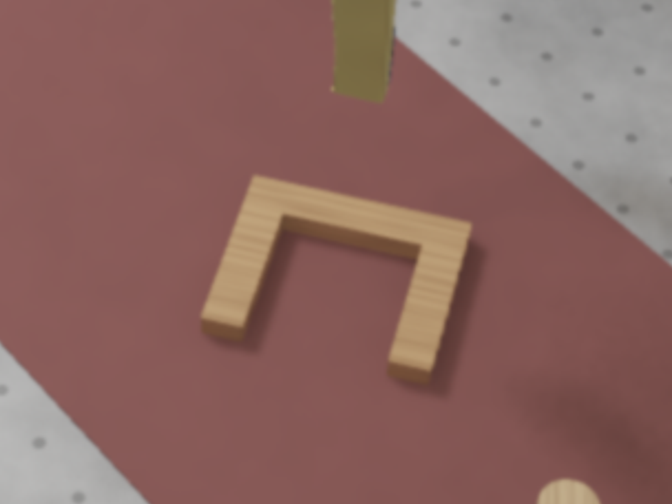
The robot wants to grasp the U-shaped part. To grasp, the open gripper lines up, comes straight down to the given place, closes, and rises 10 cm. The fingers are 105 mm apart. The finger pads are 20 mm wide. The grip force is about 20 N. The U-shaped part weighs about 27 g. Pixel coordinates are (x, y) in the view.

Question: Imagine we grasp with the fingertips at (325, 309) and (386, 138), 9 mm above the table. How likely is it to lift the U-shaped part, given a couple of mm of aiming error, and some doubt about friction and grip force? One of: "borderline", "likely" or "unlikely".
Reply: borderline
